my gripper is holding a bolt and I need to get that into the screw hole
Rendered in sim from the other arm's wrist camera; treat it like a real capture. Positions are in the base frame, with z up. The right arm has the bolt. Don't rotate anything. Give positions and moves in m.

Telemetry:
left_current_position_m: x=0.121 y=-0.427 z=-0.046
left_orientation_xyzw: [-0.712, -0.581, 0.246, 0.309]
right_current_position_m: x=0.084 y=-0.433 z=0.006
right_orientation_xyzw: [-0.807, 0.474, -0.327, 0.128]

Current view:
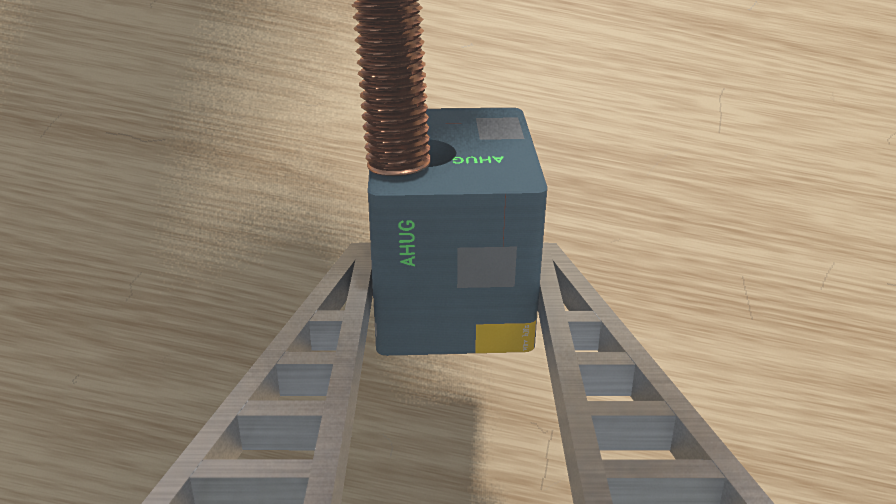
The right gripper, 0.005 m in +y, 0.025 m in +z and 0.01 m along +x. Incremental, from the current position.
x=0.010 y=0.005 z=0.025
